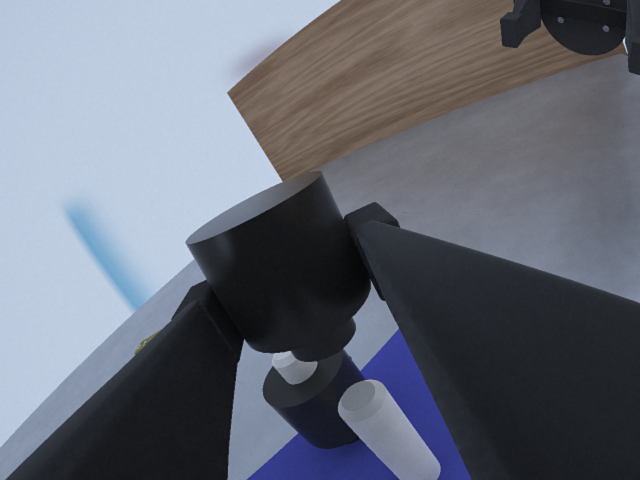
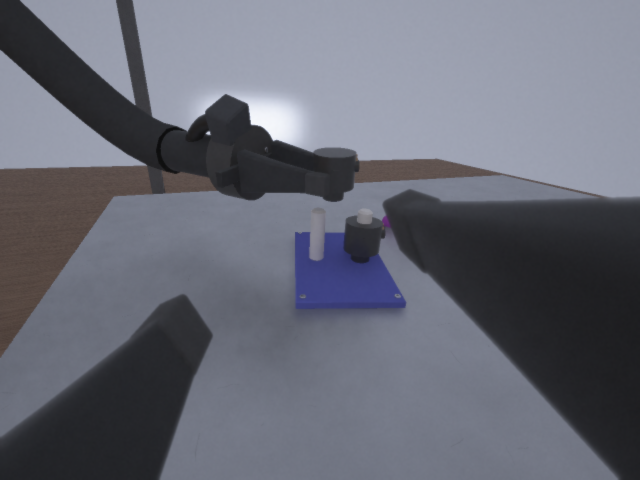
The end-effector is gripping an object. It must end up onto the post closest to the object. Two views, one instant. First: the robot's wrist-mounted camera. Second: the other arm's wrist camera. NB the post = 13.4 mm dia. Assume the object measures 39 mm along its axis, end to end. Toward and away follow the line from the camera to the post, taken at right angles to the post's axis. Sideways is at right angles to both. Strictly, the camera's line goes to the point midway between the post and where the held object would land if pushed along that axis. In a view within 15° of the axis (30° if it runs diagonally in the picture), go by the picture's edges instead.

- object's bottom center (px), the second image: (333, 198)

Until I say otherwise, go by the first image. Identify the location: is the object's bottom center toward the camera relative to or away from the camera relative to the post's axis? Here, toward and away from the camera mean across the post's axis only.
away

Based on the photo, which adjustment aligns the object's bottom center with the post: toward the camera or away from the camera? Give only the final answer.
toward
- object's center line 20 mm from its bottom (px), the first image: (288, 274)
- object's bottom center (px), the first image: (323, 338)
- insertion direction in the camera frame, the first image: [0.51, 0.81, 0.30]
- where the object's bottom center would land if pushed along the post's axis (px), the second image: (332, 211)
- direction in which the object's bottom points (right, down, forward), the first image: [0.42, 0.86, 0.30]
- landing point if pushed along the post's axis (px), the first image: (345, 367)
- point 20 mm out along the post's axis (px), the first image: (316, 341)
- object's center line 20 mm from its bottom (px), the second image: (333, 175)

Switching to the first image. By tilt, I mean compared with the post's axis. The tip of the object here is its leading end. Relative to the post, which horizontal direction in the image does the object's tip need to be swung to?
Right

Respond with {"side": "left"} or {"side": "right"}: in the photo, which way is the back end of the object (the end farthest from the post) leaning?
{"side": "right"}
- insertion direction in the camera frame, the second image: [-0.04, 0.91, 0.41]
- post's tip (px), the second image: (318, 209)
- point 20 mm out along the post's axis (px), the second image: (319, 187)
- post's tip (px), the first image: (357, 395)

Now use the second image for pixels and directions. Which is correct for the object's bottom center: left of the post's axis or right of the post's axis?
right

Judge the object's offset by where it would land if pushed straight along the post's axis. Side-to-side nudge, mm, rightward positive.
-11.9 mm
